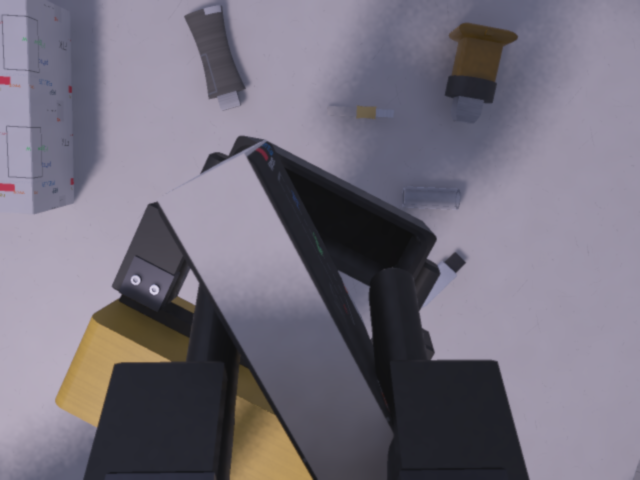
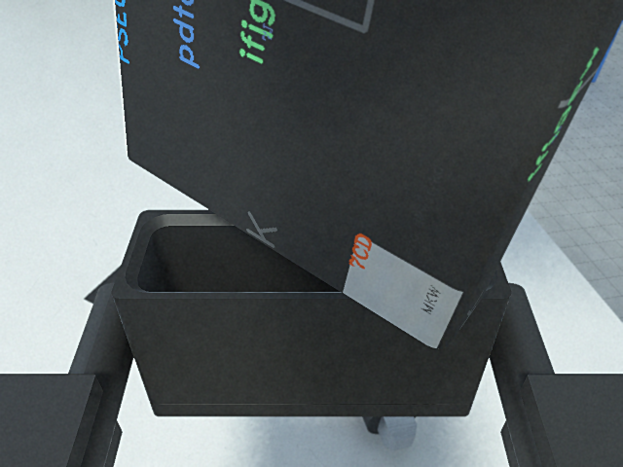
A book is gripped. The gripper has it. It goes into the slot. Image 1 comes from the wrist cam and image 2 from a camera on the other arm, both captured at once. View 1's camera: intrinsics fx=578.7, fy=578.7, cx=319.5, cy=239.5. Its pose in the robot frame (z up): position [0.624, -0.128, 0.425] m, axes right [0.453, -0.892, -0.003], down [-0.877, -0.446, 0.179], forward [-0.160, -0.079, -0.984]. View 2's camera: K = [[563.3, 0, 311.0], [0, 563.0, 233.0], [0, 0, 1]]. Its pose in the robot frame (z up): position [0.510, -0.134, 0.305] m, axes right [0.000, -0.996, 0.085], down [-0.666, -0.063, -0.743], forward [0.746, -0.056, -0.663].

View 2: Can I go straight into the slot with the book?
No. Swing the book's back end 8° to the left, pivoting on its leading end. Turn it 36° anticlockwise, as seen from its back end. Shift the book 4 mm to the right and 10 mm further from the camera. Then push it straight in.

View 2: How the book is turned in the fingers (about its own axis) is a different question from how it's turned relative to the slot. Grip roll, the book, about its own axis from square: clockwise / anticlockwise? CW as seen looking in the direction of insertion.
Anticlockwise
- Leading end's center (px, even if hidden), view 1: (294, 245)
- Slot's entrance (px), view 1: (321, 219)
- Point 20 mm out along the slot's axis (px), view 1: (316, 225)
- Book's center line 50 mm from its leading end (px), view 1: (296, 287)
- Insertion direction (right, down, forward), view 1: [0.08, -0.14, 0.99]
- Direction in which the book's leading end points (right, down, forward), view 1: [-0.05, -0.19, 0.98]
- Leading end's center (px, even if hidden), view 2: (292, 220)
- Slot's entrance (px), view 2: (311, 250)
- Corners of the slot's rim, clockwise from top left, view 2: (152, 219), (470, 219), (492, 285), (130, 285)
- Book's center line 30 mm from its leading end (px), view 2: (316, 63)
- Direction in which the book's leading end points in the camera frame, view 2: [-0.14, 0.75, 0.65]
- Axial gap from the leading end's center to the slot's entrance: 17 mm
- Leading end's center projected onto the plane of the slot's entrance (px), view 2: (293, 283)
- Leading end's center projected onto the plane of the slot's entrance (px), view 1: (300, 238)

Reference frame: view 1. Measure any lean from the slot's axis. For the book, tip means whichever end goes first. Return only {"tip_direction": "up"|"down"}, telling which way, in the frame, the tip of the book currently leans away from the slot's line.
{"tip_direction": "up"}

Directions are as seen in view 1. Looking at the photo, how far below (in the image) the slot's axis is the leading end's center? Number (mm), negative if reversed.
7
